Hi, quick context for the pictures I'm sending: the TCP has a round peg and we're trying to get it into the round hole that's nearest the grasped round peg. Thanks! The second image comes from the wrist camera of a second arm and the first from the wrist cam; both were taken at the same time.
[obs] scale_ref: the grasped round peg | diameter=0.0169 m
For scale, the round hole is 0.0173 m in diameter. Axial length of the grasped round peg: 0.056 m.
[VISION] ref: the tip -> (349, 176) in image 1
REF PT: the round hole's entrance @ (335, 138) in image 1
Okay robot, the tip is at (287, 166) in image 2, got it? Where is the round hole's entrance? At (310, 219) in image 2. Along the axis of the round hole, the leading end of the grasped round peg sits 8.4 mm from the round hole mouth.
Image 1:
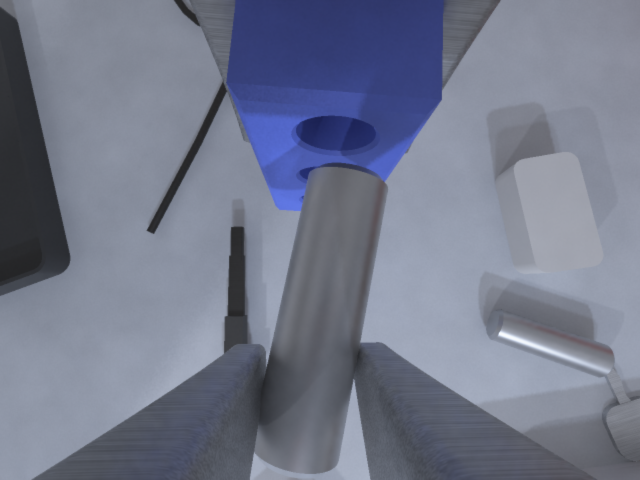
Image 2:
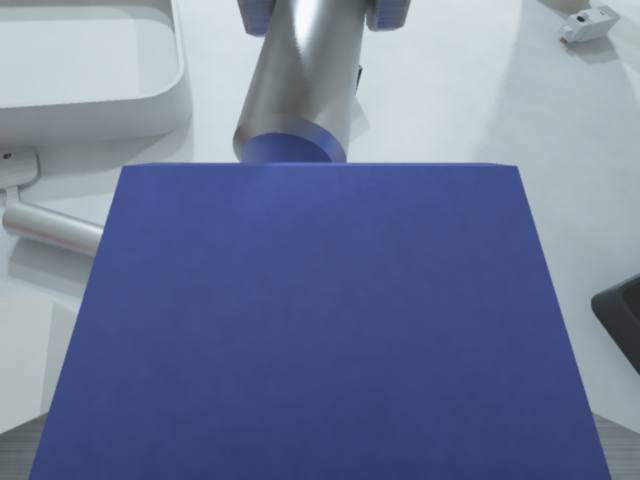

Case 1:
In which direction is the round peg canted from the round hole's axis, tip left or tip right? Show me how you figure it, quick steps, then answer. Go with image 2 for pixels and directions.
Tip at (287, 166)
30 mm back along its center line: (316, 35)
If it were straight, that would be at (294, 32)
The difference has a component of 22.3 px right
At about 5.47 px/mm, that's 22.3 / 5.47 = 4.1 mm
Its back end leans asin(4.1 / 30) = 8° that way, so its tip points left
Final answer: Left
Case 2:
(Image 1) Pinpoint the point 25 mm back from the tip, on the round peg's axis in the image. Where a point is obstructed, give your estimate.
(325, 293)
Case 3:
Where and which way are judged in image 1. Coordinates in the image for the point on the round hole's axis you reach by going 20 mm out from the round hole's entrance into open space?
(329, 229)
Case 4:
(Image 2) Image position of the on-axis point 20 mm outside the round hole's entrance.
(311, 110)
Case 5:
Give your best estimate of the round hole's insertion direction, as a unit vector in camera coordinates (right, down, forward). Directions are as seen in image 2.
[0.00, 0.91, -0.42]
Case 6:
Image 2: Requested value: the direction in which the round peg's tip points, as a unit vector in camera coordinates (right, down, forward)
[-0.14, 0.89, -0.43]
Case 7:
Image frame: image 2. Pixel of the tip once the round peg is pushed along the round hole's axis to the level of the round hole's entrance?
(285, 217)
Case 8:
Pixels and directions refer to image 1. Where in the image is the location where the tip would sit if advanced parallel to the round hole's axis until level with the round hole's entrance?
(351, 138)
